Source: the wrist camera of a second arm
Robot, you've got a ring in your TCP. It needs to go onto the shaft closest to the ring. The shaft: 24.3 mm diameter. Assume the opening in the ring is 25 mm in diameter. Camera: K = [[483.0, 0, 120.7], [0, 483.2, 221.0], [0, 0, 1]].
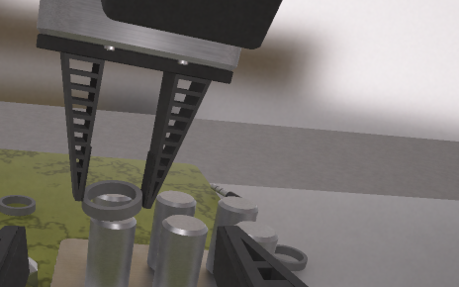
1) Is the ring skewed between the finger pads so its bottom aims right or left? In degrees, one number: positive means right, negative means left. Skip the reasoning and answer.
13
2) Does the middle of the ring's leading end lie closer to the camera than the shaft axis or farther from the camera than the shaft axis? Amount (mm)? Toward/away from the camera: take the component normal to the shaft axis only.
closer, 1 mm
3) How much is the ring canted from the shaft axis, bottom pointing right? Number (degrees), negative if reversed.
6
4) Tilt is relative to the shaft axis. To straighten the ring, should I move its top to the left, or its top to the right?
Top to the right
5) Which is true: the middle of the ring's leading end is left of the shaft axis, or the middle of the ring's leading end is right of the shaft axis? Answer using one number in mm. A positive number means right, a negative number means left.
-2
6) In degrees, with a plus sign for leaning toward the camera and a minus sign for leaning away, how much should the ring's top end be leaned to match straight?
-9°
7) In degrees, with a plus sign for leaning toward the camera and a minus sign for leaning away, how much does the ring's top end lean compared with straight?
+9°
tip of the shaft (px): x=113, y=215
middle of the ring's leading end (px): x=111, y=205
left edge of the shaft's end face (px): x=94, y=213
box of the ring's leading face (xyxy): [81, 191, 141, 221]
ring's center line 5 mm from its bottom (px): x=111, y=197
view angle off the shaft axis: 67°
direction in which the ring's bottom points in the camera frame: [0.01, 0.84, 0.54]
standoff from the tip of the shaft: 6 mm
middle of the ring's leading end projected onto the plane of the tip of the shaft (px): x=110, y=216
